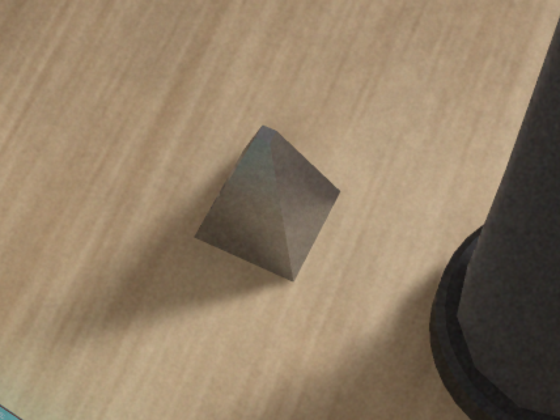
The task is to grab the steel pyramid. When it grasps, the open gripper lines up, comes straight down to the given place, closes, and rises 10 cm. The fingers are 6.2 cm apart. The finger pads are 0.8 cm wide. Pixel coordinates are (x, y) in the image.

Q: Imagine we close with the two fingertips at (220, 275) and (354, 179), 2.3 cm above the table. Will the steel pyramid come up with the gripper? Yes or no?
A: No
